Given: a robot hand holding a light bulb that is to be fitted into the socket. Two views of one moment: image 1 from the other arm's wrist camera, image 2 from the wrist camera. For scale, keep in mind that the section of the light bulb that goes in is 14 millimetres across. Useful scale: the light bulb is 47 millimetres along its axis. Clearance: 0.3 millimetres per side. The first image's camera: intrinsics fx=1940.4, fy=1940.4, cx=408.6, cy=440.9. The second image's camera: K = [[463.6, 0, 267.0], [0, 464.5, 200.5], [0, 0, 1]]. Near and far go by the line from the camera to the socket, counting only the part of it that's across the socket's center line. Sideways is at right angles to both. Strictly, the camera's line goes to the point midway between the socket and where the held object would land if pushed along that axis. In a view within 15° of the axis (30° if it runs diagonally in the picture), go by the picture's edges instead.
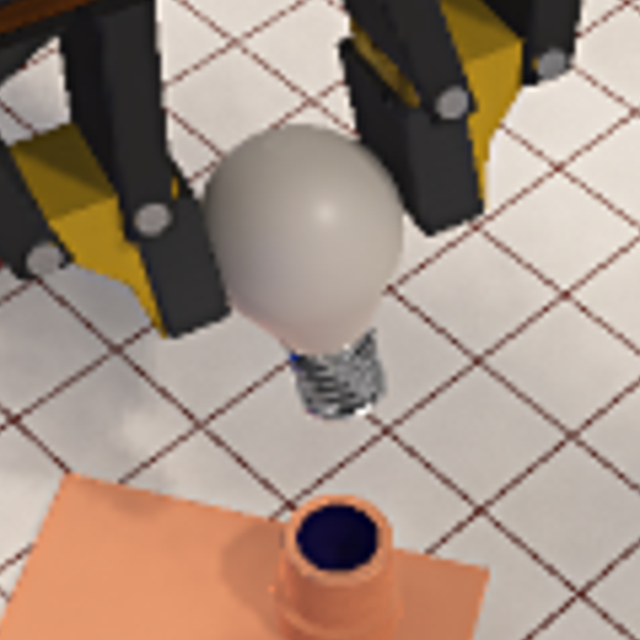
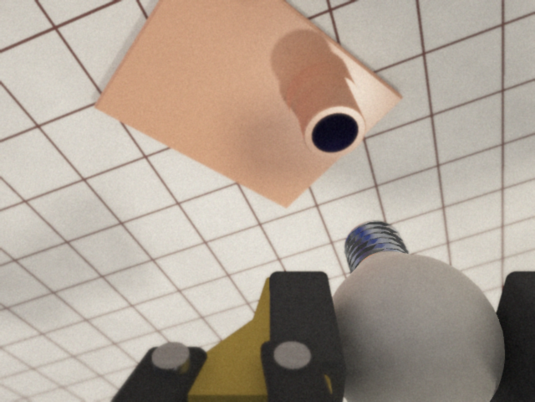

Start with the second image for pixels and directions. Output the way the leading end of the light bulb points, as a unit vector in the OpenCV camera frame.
[0.00, -0.45, 0.89]
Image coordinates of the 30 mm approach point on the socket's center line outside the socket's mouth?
(359, 200)
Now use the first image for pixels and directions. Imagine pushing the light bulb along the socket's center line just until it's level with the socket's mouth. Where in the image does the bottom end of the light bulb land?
(341, 546)
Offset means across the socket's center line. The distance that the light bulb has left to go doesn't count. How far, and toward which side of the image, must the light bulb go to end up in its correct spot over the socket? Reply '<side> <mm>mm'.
left 1mm
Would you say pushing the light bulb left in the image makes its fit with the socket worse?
No
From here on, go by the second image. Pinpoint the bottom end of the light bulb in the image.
(372, 244)
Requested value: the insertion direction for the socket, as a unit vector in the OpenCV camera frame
[-0.11, -0.68, 0.73]
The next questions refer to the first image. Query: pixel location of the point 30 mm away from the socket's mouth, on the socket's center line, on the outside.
(339, 435)
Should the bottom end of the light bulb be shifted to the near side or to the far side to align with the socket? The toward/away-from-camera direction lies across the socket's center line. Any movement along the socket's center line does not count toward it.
far side
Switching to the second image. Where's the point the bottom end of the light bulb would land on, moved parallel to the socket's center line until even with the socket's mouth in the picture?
(333, 138)
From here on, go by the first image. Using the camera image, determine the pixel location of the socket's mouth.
(338, 537)
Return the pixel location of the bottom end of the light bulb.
(343, 394)
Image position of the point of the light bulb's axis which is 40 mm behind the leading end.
(288, 182)
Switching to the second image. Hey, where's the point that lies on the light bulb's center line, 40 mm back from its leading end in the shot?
(422, 377)
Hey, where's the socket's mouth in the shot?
(335, 133)
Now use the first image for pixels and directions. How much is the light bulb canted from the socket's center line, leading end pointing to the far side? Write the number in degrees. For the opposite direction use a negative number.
-13
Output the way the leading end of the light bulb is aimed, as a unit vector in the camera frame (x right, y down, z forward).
[0.17, 0.74, 0.65]
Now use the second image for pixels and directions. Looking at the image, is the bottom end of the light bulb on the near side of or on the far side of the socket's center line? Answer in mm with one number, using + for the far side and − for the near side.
2
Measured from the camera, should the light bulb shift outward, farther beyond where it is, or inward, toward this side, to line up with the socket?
Inward
